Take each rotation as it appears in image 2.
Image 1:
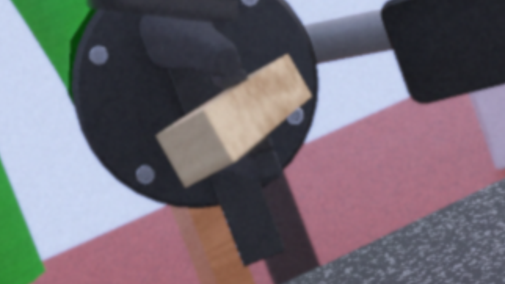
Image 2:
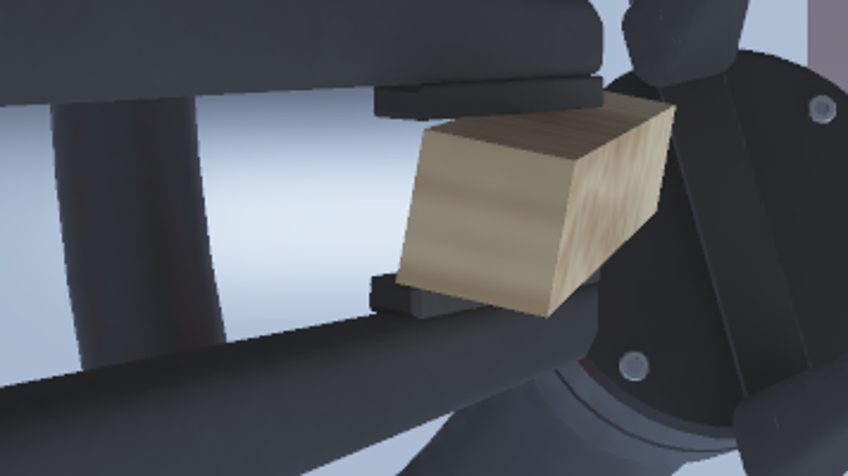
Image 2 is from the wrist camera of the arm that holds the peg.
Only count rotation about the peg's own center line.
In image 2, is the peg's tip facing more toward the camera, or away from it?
away
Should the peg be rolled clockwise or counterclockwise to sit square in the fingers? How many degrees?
counterclockwise, 9.3°
